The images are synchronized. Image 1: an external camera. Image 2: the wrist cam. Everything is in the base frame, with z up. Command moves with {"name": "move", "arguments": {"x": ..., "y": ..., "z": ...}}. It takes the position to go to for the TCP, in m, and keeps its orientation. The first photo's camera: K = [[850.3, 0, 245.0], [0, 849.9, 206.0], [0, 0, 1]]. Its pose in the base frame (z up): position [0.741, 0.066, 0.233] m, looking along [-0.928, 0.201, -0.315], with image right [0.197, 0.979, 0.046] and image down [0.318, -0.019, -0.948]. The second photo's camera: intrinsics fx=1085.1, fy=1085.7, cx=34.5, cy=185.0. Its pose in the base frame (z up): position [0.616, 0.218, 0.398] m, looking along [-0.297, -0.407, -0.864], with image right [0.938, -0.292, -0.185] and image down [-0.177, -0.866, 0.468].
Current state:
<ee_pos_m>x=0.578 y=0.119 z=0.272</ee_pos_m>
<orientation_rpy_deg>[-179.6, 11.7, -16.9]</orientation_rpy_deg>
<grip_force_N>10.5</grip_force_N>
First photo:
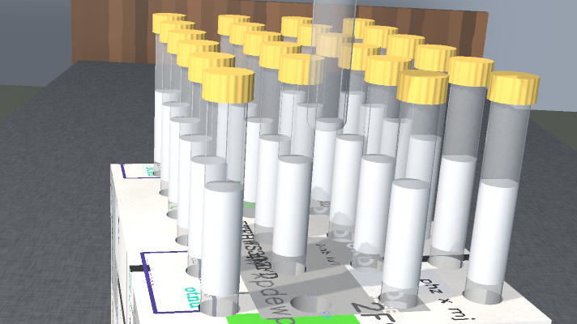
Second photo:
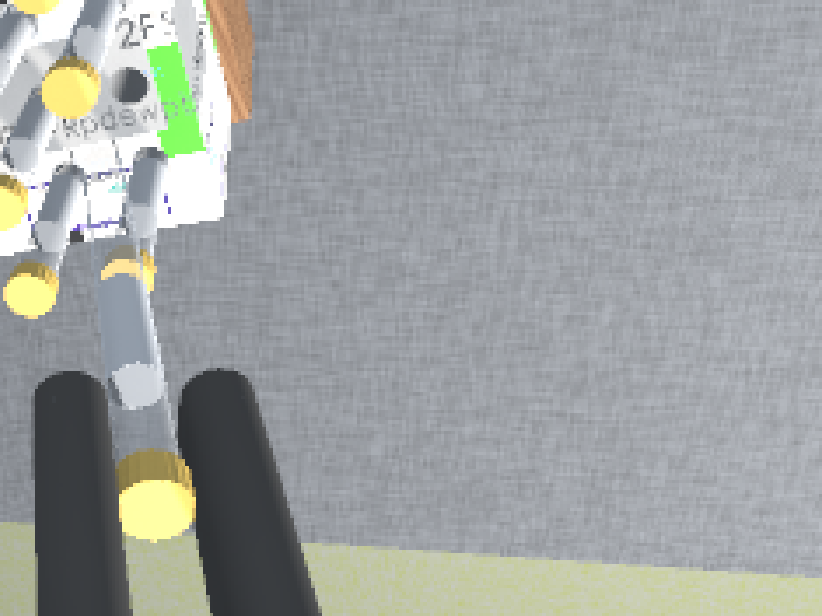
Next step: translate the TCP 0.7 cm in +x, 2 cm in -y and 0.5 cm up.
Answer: {"name": "move", "arguments": {"x": 0.585, "y": 0.099, "z": 0.277}}
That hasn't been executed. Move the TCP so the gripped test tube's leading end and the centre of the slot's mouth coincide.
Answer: {"name": "move", "arguments": {"x": 0.579, "y": 0.118, "z": 0.228}}
